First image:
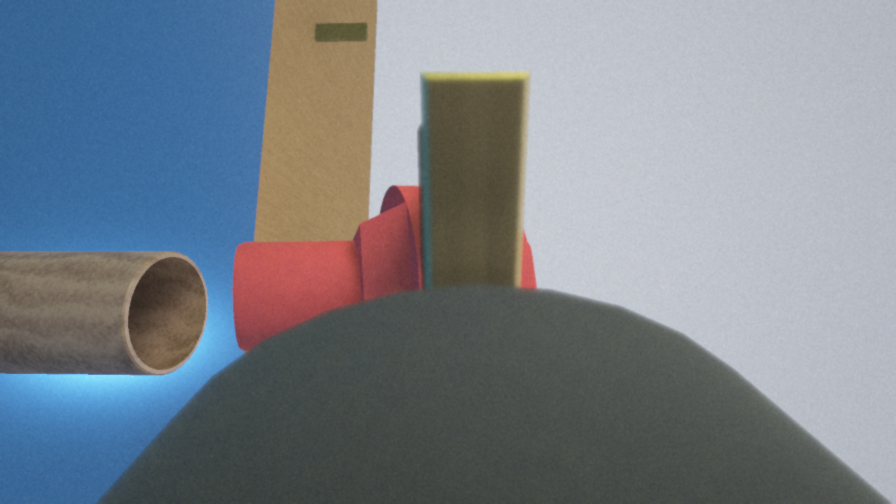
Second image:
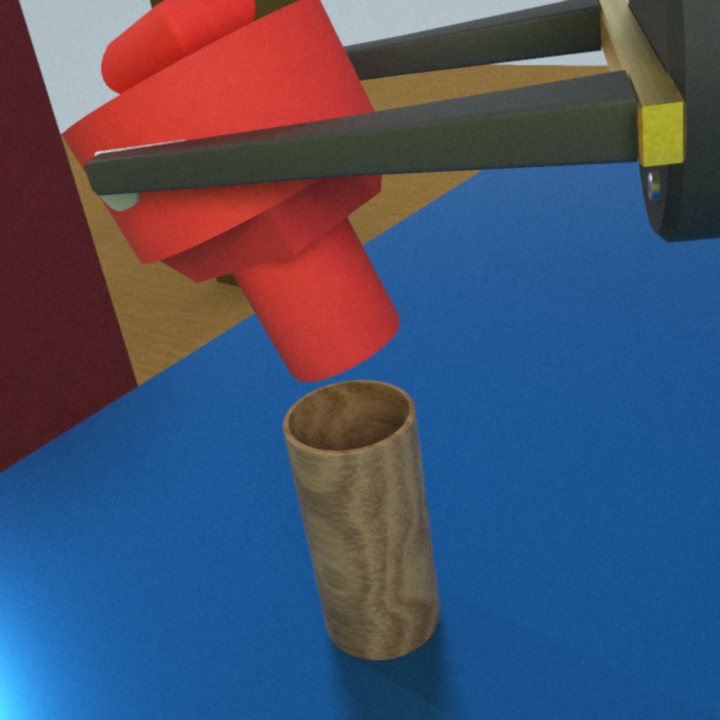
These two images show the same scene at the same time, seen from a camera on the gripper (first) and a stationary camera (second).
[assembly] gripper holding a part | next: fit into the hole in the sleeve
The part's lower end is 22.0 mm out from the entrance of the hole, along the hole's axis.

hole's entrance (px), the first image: (172, 312)
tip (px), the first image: (240, 296)
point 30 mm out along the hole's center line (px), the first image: (282, 313)
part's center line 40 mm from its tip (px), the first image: (396, 287)
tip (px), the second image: (347, 349)
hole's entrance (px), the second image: (348, 414)
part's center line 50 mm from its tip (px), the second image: (235, 147)
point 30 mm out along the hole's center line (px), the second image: (329, 304)
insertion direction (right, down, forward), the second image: [0.13, 0.86, 0.49]
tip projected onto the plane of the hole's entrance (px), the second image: (360, 429)
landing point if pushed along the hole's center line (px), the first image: (156, 296)
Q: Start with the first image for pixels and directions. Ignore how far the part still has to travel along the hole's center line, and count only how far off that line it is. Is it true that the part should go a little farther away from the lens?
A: Yes
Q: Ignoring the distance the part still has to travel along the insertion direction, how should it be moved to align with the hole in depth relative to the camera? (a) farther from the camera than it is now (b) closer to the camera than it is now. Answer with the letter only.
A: a
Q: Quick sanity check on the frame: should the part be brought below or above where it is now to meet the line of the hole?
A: Below
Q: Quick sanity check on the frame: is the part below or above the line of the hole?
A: Above
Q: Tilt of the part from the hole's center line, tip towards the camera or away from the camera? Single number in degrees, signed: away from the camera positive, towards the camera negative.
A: -21
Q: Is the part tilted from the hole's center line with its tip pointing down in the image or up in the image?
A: down
